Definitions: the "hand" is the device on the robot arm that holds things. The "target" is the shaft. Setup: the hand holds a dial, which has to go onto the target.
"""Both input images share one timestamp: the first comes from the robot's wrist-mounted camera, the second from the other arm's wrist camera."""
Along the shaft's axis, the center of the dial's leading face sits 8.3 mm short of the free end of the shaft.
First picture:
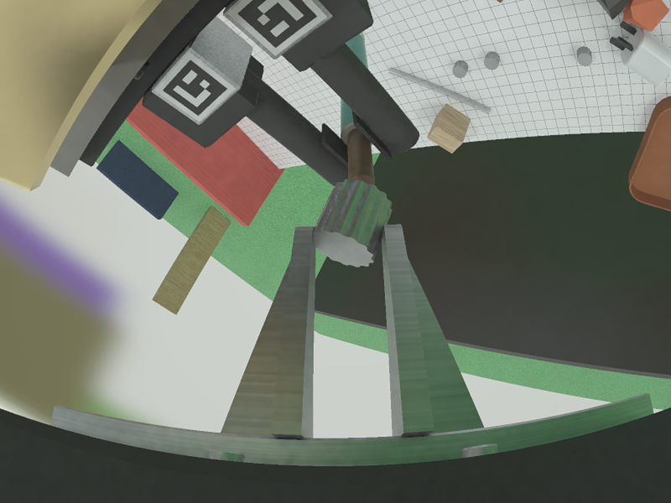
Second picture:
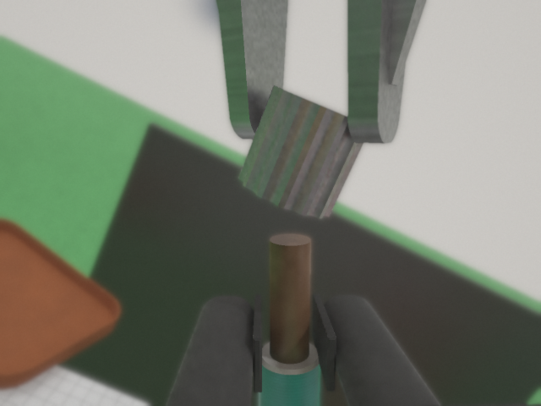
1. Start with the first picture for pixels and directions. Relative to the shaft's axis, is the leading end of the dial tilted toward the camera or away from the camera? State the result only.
Toward
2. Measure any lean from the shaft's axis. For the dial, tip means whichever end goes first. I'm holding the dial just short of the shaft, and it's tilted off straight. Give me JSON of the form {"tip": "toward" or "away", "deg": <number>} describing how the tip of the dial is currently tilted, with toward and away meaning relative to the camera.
{"tip": "toward", "deg": 7.6}
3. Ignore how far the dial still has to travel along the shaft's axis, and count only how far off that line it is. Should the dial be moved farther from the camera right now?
Yes
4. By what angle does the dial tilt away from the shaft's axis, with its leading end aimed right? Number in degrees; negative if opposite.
21.3
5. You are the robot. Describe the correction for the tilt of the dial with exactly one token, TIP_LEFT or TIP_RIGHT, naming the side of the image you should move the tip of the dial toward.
TIP_LEFT
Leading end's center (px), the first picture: x=362, y=199
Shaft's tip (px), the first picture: x=361, y=184
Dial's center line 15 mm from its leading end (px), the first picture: x=342, y=247
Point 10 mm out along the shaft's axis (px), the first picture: x=363, y=210
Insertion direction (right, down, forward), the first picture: [-0.01, -0.81, 0.58]
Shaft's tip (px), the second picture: x=290, y=239
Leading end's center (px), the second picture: x=284, y=194
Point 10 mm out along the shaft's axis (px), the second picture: x=290, y=182
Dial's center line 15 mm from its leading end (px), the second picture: x=321, y=109
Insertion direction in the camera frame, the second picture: [0.00, 0.98, 0.20]
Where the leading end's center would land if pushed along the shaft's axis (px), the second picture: x=284, y=242
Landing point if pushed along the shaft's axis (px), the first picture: x=361, y=178
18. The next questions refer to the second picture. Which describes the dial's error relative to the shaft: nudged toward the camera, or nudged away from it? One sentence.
It's nudged toward the camera.
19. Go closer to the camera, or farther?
Farther.
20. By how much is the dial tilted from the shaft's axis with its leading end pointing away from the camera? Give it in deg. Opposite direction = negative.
4.3
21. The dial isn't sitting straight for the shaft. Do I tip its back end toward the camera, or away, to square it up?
Away
